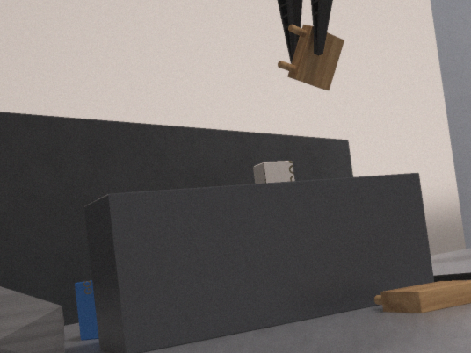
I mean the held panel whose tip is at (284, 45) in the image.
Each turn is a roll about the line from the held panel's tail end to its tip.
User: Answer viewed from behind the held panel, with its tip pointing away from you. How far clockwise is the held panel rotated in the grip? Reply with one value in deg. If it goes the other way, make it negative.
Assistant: -25.3

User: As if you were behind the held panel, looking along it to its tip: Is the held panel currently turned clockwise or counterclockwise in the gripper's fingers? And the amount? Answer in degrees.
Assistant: 25.3° counterclockwise
